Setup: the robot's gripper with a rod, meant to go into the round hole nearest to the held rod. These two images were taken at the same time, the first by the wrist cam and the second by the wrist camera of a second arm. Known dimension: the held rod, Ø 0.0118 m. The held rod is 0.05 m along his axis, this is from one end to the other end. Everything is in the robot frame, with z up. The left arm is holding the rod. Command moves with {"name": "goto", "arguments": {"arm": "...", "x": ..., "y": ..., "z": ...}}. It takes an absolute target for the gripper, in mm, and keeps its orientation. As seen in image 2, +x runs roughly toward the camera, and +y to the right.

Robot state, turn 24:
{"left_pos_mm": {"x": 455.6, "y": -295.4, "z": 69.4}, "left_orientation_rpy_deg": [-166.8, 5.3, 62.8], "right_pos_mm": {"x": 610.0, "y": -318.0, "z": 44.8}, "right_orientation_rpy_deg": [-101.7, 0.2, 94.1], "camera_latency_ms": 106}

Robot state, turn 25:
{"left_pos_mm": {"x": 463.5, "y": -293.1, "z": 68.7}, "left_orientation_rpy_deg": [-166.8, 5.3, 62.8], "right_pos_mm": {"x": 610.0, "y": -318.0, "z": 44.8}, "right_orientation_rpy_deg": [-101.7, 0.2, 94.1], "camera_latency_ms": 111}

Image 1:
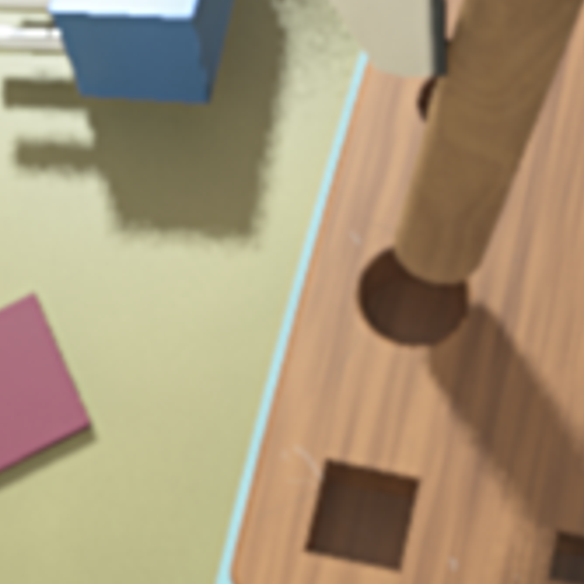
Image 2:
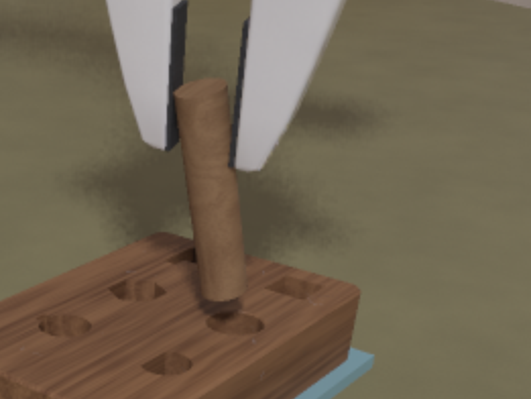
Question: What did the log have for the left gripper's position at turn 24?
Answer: {"x": 455.6, "y": -295.4, "z": 69.4}

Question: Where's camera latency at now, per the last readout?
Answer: 111 ms
